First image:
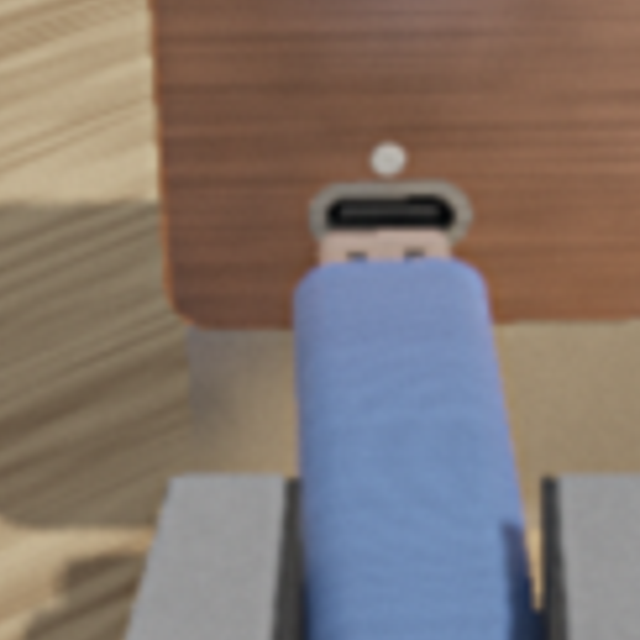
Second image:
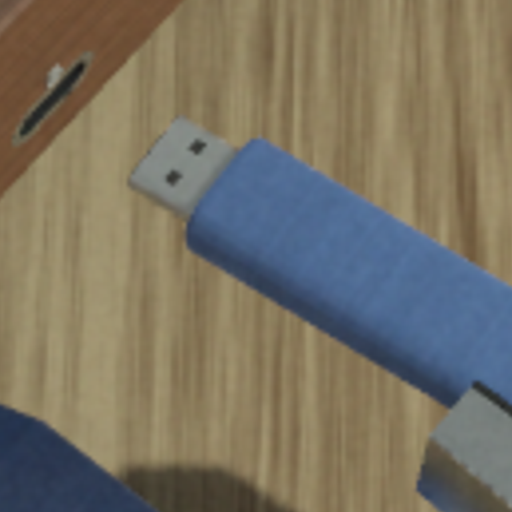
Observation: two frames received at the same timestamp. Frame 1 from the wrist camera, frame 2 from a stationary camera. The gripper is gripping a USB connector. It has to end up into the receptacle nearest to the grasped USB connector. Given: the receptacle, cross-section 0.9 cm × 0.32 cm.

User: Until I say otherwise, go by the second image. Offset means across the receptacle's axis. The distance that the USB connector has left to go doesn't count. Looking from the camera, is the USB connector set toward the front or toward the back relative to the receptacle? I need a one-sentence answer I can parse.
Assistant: It is set toward the front.

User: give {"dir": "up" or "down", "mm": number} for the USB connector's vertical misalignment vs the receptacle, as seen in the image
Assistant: {"dir": "up", "mm": 1.6}

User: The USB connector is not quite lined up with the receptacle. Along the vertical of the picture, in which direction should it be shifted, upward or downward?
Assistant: Downward

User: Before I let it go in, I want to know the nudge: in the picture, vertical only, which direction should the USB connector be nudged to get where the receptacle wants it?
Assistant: Down

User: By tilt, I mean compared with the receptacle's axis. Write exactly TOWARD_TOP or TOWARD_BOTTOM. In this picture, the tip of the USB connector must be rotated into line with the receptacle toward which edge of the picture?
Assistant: TOWARD_TOP

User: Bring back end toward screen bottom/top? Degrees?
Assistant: Toward screen bottom, 5°
